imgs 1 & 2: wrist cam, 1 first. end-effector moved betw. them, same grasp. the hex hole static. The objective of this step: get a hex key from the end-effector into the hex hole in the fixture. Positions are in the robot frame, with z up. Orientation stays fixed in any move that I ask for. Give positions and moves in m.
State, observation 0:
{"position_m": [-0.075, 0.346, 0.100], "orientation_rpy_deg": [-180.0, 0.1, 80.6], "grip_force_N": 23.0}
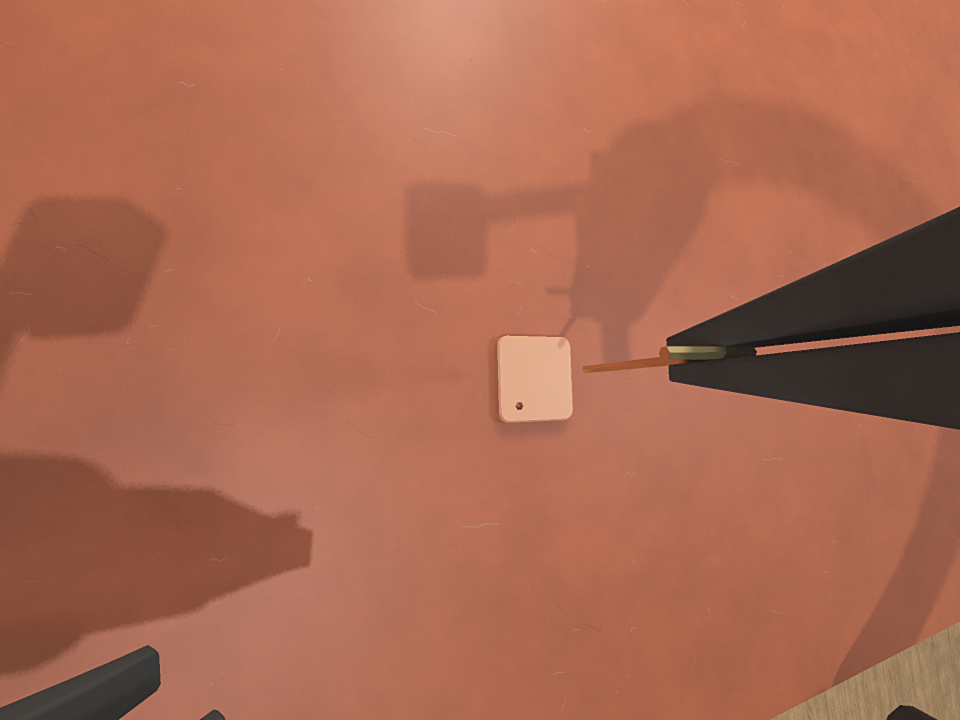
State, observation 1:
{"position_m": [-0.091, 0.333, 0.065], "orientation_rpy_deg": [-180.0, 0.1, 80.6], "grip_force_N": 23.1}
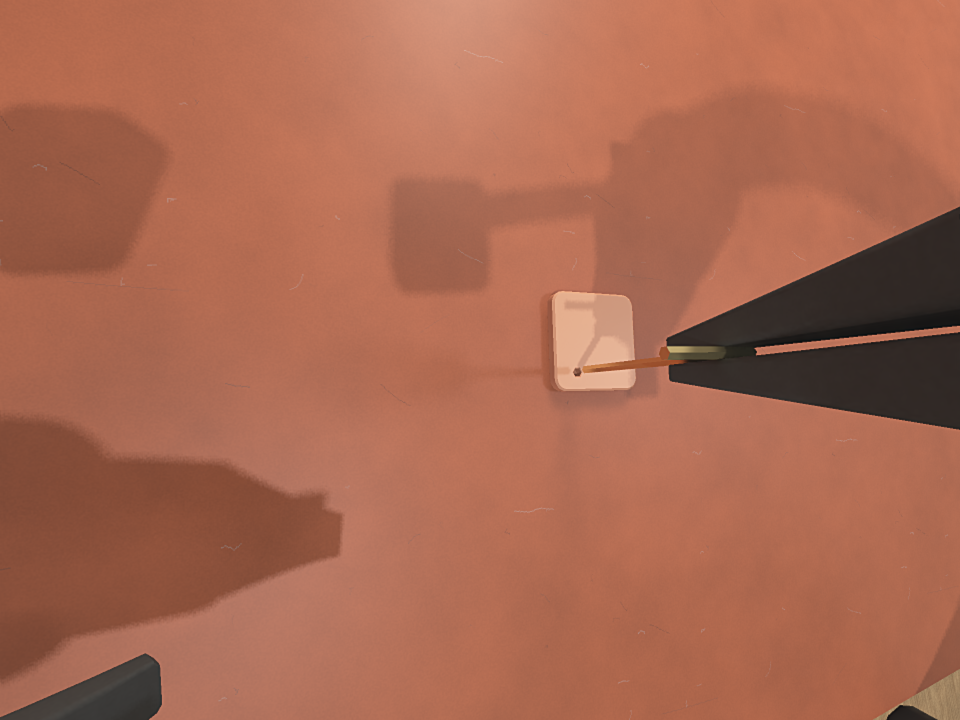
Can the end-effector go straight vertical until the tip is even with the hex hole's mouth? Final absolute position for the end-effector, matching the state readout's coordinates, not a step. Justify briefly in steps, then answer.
Now at [-0.091, 0.333, 0.065]
Move by [0.000, 0.000, -0.006]
x: -0.091 + 0.000 = -0.091
y: 0.333 + 0.000 = 0.333
z: 0.065 - 0.006 = 0.059
Answer: [-0.091, 0.333, 0.059]
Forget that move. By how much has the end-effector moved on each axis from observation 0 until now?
[-0.016, -0.013, -0.035]
